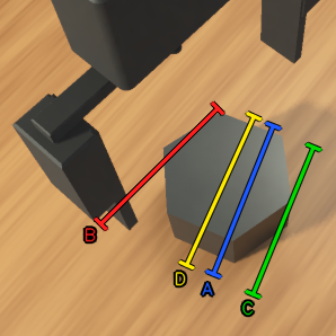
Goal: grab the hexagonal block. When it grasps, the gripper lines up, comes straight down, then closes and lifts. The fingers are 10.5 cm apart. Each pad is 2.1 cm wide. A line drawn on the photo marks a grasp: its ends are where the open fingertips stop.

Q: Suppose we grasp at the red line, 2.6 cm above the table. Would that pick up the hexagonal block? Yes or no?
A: No
